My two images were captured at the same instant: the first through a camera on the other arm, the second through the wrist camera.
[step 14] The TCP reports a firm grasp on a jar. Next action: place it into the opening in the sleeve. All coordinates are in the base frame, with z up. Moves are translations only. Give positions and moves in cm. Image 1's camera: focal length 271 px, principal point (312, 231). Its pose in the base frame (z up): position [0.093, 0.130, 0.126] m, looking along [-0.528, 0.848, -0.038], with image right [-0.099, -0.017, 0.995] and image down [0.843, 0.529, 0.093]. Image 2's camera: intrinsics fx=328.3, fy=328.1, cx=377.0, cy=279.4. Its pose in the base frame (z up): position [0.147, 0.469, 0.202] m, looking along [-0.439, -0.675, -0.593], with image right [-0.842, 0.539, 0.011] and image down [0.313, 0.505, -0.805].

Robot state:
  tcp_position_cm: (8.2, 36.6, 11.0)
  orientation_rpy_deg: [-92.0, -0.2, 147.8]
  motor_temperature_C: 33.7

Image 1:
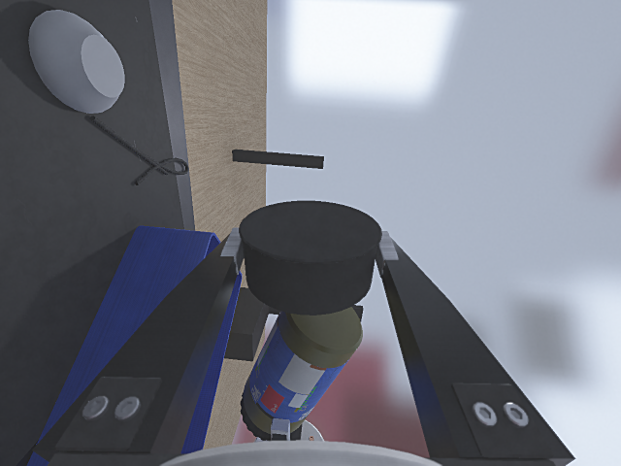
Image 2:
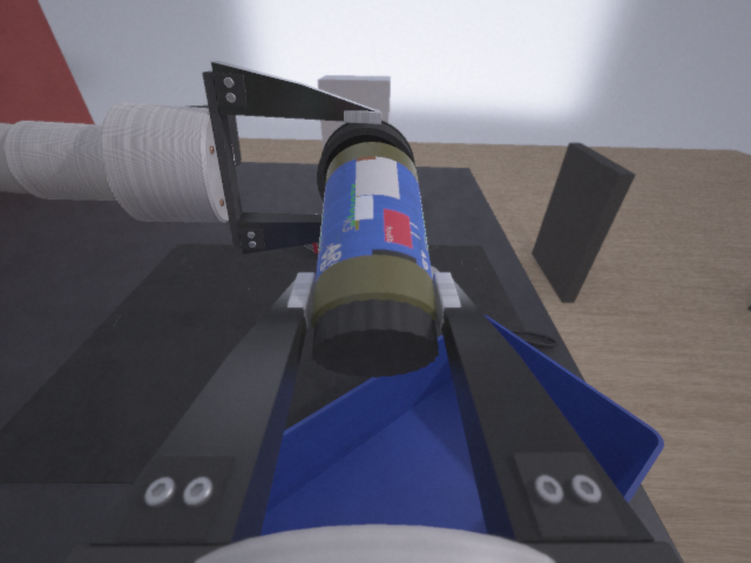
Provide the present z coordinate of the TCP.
11.0
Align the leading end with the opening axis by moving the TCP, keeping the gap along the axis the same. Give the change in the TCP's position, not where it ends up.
(0.3, -0.2, -1.1)
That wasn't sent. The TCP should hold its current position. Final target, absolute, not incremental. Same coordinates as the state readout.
(8.2, 36.6, 11.0)
